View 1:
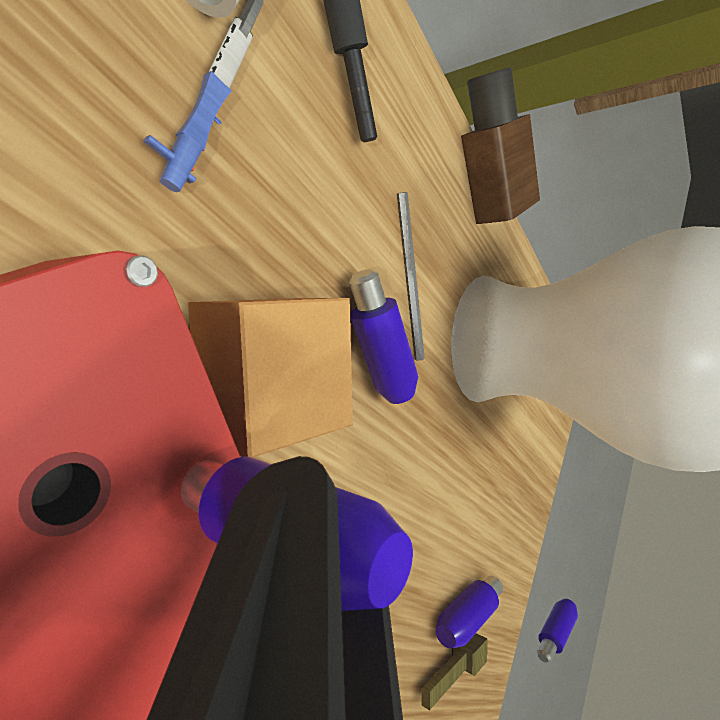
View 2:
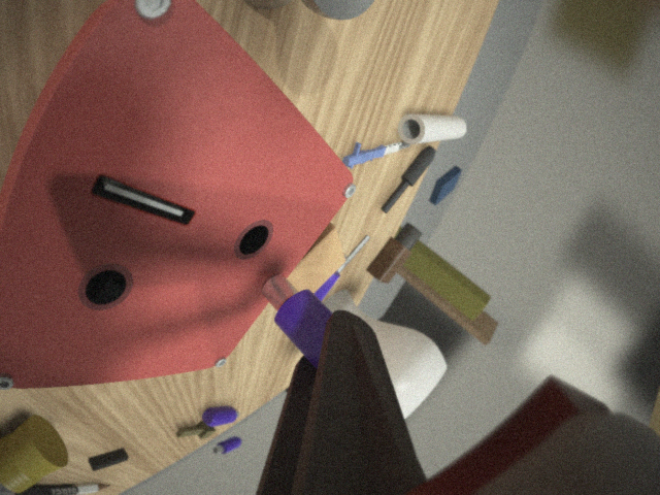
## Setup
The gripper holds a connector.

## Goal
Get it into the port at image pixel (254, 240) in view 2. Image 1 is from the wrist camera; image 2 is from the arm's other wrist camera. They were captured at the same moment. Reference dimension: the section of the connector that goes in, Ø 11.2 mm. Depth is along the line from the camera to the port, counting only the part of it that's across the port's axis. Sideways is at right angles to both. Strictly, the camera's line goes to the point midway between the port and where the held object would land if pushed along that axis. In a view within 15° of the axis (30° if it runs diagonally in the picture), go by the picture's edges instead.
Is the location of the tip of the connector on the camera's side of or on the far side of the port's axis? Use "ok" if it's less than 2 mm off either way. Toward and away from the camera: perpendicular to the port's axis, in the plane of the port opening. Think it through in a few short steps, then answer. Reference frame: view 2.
View 2: tip at [270, 282], port at [254, 240]
View 1: tip at [199, 482], port at [67, 493]
Let g be the gap along the axis, d the offset away from view 2's camera, and s the offset to the right in view 2
s ≈ -6.1 mm
In view 2 it looks 16.1 mm out along the axis: 0.81 g + 0.58 d + 0.02 s = 16.1
In view 1 it looks -16.1 mm across the axis (down is positive): -0.77 d - 0.64 s = -16.1
Solving: g = 1.4 mm, d = 26.0 mm
Answer: Far side
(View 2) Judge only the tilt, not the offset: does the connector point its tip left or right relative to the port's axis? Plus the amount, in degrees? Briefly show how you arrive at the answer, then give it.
Tip at [270, 282]
20 mm back along its center line: [303, 318]
If it were straight, that would be at [304, 317]
The difference has a component of 1.6 px left
At about 2.71 px/mm, that's 1.6 / 2.71 = 0.6 mm
Its back end leans asin(0.6 / 20) = 2° that way, so its tip points right
Answer: 2° right
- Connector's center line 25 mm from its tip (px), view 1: [272, 515]
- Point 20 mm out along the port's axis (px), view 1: [114, 524]
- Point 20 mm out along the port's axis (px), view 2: [294, 280]
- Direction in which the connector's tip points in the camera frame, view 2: [-0.68, -0.62, 0.40]
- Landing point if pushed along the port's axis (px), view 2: [268, 279]
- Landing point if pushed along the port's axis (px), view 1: [196, 481]
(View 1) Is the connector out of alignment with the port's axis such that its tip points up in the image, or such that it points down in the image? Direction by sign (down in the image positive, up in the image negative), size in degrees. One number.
-1
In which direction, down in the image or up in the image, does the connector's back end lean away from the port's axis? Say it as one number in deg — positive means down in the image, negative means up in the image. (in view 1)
1
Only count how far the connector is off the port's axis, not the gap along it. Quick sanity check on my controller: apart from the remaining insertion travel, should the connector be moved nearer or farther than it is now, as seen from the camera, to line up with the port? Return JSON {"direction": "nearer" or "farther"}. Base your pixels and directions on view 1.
{"direction": "nearer"}
